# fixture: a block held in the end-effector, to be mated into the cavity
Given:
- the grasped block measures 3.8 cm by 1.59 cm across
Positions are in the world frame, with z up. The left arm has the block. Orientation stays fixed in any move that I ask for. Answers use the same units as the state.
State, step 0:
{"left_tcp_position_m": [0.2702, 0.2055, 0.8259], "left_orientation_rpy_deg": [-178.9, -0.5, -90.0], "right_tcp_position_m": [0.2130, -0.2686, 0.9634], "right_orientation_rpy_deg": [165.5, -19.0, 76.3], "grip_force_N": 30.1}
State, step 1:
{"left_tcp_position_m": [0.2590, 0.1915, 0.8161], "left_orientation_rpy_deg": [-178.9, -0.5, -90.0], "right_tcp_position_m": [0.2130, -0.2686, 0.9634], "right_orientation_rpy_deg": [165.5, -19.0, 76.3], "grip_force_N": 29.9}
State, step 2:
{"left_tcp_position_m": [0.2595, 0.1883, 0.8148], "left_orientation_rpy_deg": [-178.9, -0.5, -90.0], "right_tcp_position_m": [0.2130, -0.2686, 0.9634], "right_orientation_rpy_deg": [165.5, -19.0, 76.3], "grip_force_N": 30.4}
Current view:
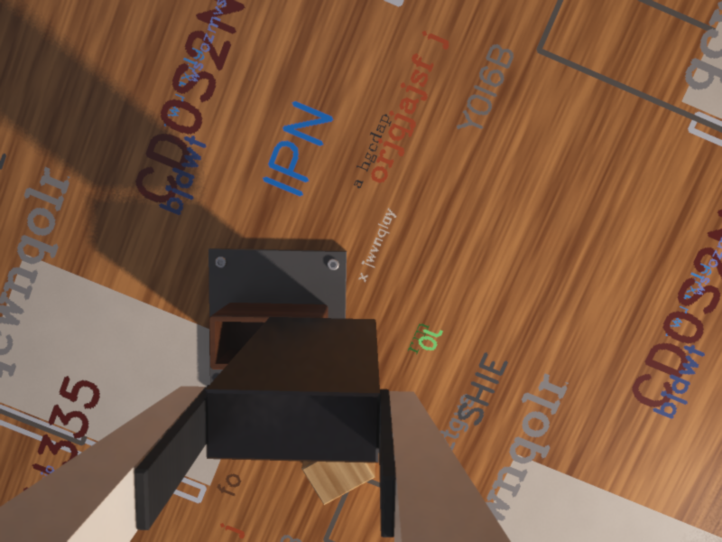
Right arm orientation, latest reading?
[165.5, -19.0, 76.3]

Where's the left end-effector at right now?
[0.2595, 0.1883, 0.8148]

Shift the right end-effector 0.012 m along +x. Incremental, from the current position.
[0.0120, 0.0000, 0.0000]

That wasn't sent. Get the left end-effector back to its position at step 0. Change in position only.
[0.0107, 0.0172, 0.0111]
